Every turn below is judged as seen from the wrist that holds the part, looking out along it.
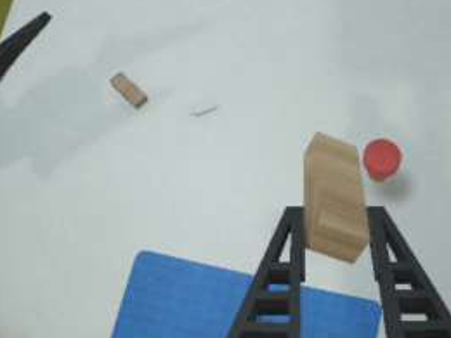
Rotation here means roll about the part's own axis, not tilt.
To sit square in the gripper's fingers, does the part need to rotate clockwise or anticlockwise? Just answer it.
Anticlockwise
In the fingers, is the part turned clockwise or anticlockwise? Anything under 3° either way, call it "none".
Clockwise
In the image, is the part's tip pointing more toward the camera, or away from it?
Away
